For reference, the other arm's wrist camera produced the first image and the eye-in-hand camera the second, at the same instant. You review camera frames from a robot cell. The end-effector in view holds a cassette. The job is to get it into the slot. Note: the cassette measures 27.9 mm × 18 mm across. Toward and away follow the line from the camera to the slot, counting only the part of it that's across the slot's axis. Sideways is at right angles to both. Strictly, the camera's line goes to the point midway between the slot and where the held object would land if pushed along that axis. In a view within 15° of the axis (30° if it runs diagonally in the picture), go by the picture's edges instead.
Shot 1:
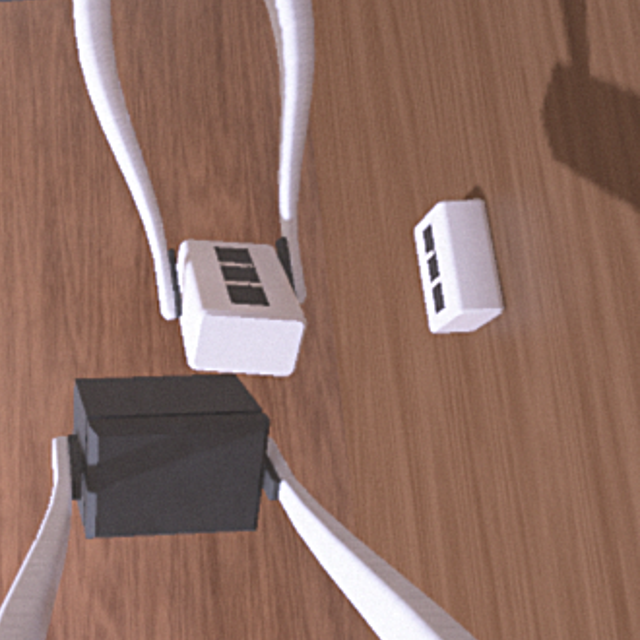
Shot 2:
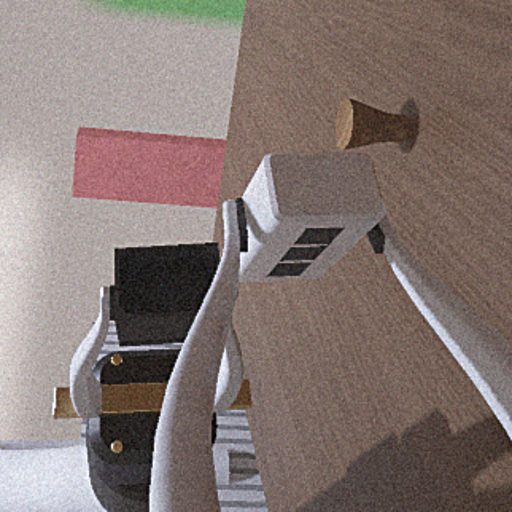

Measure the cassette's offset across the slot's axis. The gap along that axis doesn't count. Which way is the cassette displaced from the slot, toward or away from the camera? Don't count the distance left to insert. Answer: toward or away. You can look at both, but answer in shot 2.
toward
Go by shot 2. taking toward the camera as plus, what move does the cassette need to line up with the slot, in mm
-1.9 mm
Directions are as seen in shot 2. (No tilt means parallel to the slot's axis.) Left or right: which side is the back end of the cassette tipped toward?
Right
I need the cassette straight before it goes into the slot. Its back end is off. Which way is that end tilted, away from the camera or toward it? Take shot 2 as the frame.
Toward the camera.
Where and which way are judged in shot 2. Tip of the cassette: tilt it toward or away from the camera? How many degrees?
Toward, 7°
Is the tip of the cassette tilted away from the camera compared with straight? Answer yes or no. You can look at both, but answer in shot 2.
yes
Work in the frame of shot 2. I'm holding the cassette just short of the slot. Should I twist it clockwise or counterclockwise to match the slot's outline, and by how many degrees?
Clockwise, 2 degrees.
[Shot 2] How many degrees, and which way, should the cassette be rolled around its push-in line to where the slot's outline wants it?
2° clockwise.
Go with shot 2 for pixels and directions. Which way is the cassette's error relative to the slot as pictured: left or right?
Right
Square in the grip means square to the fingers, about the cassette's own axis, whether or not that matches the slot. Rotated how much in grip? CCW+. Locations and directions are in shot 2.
+6°
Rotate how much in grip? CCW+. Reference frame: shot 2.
-6°
